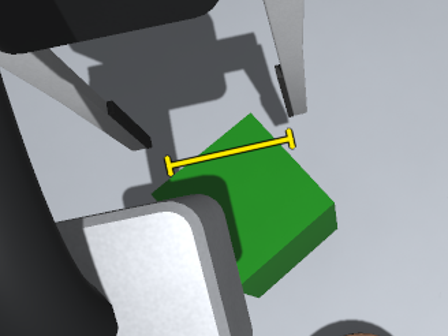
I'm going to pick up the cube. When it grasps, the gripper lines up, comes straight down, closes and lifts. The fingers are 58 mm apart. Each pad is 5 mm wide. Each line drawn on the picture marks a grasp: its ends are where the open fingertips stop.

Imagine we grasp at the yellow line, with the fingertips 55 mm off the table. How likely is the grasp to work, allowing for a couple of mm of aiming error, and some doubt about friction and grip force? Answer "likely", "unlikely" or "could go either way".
unlikely
